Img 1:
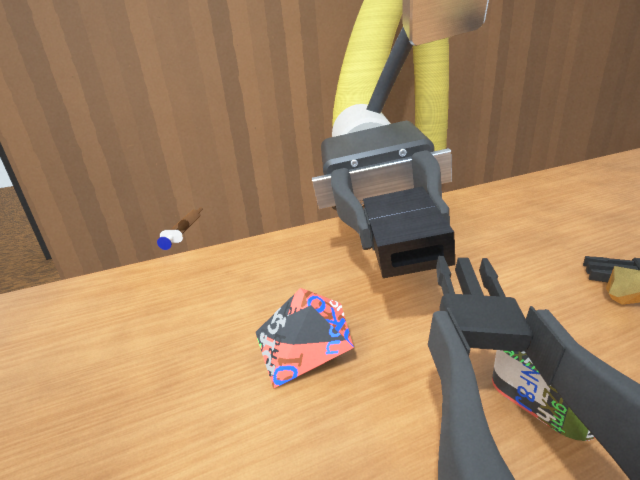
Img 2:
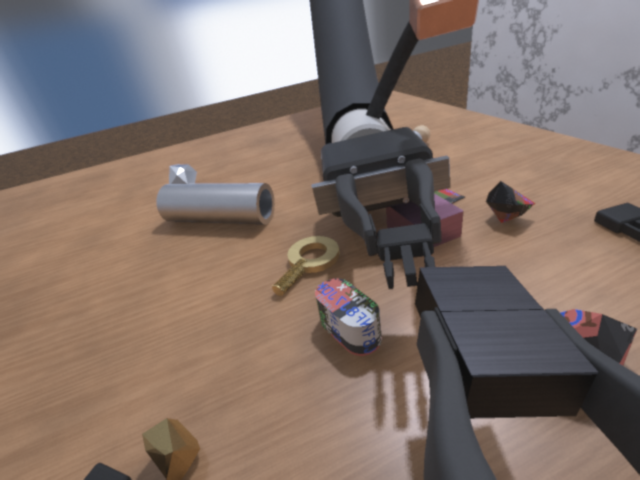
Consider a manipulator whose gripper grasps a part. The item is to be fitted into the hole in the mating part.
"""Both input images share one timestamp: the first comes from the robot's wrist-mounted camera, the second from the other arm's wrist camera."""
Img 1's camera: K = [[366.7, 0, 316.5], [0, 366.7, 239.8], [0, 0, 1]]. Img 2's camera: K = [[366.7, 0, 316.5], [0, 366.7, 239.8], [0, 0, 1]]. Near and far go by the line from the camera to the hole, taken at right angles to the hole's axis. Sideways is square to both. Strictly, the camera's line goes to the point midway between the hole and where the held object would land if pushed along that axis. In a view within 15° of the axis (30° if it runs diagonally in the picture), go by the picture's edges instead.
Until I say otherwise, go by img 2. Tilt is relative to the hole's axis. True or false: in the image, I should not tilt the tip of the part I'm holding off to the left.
True

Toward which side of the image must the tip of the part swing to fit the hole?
Right

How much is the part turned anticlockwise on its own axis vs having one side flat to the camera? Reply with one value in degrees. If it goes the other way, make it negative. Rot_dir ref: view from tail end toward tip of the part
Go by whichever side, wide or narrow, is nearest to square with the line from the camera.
3

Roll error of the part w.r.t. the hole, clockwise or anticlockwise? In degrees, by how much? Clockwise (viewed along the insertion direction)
clockwise, 12 deg

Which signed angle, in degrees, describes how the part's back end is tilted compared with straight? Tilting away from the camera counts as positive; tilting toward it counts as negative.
+4°

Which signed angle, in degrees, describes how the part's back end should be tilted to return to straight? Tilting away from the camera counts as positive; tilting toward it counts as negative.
-4°
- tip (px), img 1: (461, 263)
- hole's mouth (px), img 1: (417, 256)
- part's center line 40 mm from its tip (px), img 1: (485, 327)
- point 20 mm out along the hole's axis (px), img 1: (429, 281)
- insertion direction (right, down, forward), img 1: [-0.02, -0.50, 0.86]
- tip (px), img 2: (411, 280)
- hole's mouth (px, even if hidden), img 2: (458, 285)
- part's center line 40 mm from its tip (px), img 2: (403, 239)
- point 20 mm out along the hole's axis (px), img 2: (443, 260)
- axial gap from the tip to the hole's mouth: 8.2 mm
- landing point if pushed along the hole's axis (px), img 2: (416, 291)
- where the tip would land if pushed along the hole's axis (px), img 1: (455, 253)
